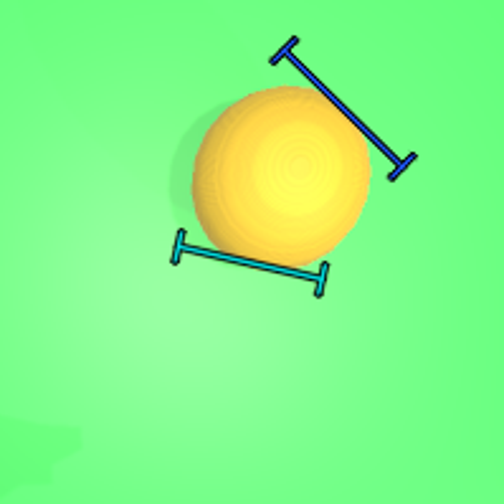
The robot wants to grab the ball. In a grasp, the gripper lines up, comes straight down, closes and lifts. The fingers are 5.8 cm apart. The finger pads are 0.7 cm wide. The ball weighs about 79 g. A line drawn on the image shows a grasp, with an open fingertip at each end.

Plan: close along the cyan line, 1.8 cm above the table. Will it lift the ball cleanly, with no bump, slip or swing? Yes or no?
No
